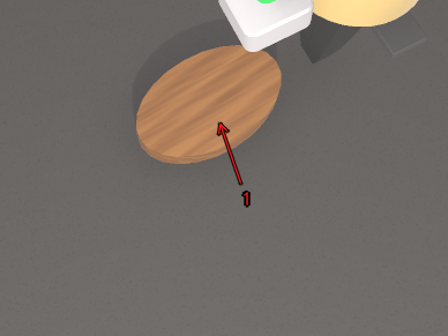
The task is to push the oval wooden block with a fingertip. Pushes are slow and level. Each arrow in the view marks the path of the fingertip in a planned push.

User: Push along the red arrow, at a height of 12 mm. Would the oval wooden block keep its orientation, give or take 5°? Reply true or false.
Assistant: true
